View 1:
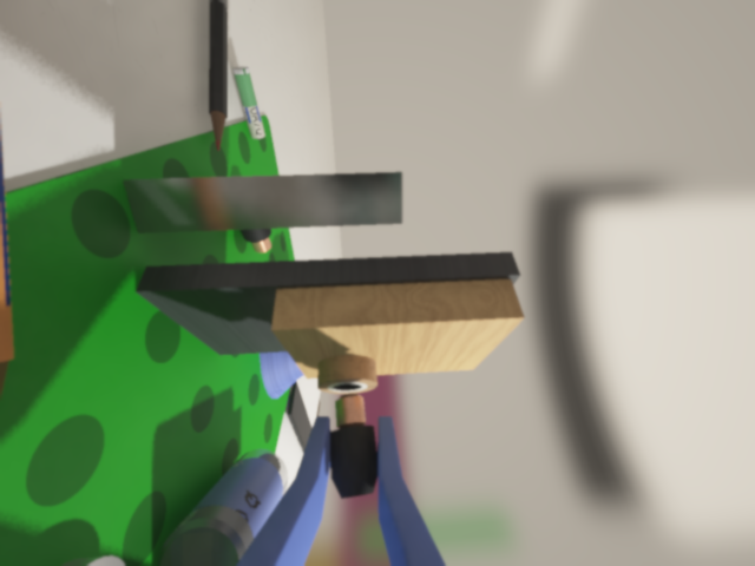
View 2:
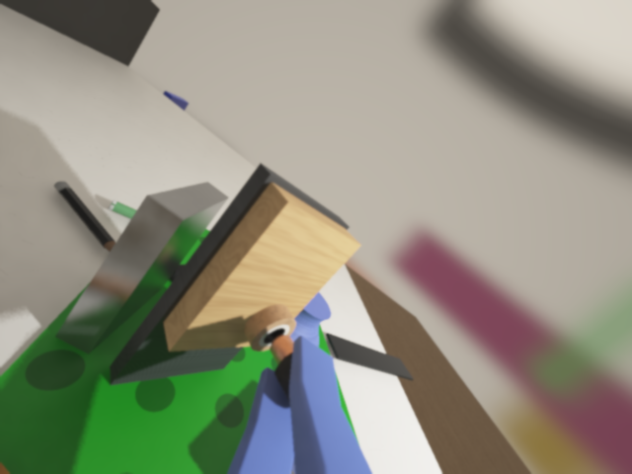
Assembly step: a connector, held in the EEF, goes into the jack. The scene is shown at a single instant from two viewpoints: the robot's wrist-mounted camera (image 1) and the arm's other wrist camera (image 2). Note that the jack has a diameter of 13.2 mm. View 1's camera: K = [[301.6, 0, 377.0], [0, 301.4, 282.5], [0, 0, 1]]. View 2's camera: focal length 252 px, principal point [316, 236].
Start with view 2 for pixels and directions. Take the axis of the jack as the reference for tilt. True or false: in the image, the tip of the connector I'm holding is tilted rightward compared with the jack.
False
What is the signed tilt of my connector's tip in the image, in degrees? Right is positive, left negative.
-3.3°
